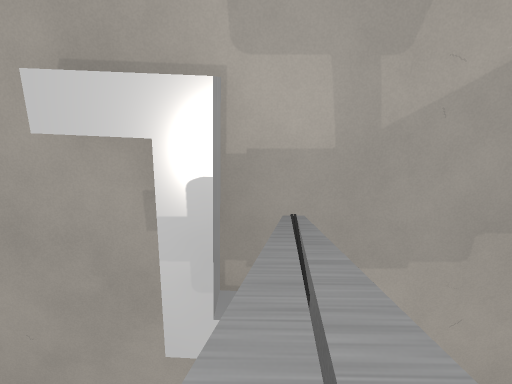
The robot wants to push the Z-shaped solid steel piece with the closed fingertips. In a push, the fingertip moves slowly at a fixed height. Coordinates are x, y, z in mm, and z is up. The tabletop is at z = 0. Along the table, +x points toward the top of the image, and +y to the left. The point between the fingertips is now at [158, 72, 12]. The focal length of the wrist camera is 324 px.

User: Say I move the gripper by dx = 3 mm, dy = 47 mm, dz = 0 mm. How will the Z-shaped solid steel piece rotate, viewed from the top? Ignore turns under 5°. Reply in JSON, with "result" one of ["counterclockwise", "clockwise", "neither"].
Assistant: {"result": "neither"}
